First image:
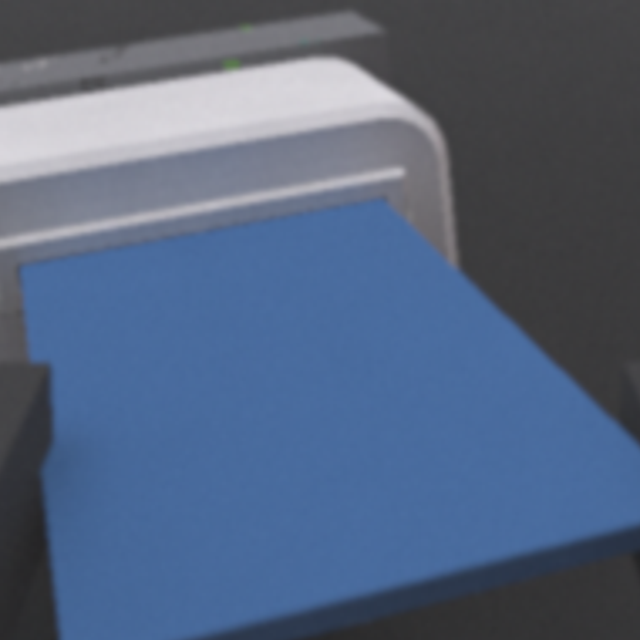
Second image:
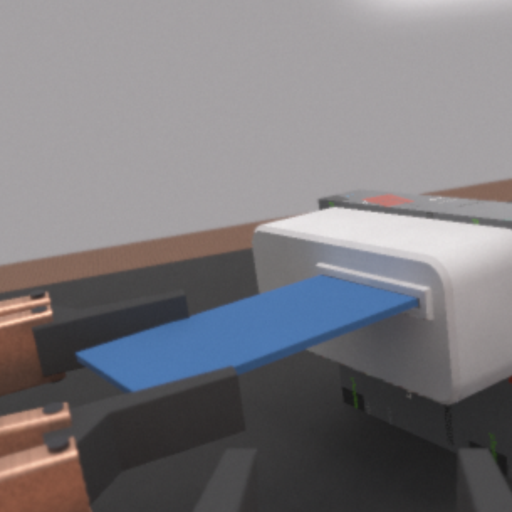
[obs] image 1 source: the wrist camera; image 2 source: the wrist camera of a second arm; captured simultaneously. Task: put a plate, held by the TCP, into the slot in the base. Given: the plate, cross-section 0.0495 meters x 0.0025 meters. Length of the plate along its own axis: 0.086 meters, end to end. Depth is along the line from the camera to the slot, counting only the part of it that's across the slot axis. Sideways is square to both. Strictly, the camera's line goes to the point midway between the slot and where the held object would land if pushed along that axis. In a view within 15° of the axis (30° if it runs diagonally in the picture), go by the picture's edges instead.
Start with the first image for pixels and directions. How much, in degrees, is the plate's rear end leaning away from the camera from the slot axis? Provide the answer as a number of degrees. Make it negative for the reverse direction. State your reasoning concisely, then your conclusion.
If it were straight, the plate would be seen about 20° from end-on
It's seen about 20° from end-on
Its rear end leans 20 - 20 = 0°
=> 0
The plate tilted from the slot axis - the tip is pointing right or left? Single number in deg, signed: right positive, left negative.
0
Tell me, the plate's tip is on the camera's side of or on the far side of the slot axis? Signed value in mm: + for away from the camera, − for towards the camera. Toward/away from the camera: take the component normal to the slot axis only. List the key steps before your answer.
The first image: tip at (207, 239), slot at (208, 242)
The second image: tip at (366, 289), slot at (367, 290)
Let g be the gap along the axis, d the offset away from the first image's camera, and s the offset to the right in the first image
s ≈ 0.1 mm
In the first image it looks -0.4 mm out along the axis: 0.34 g + 0.94 d = -0.4
In the second image it looks 0.2 mm out along the axis: 0.82 g + 0.01 d - 0.58 s = 0.2
Solving: g = 0.3 mm, d = -0.5 mm
=> -0.5
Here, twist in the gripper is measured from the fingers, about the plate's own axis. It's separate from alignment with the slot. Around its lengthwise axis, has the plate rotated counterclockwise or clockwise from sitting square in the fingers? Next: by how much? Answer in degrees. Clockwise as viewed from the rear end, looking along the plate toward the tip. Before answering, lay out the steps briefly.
Across its tip, its midline runs from (21, 274) to (383, 206)
Square in the fingers, that would run from (19, 254) to (384, 224)
So it's rolled about 6° counterclockwise
=> Counterclockwise, 6 degrees
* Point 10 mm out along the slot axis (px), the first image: (221, 265)
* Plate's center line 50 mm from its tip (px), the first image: (292, 394)
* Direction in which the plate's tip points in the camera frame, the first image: [-0.26, -0.17, 0.95]
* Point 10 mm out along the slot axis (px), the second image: (342, 298)
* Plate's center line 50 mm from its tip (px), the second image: (230, 336)
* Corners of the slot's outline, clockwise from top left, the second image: (321, 274), (419, 298), (420, 309), (322, 283)
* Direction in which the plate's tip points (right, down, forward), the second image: [0.78, -0.25, 0.58]
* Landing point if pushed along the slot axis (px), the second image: (366, 288)
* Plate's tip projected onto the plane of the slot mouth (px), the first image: (207, 238)
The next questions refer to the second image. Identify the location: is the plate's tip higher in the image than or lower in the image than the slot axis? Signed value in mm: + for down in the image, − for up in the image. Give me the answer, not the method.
-0.5
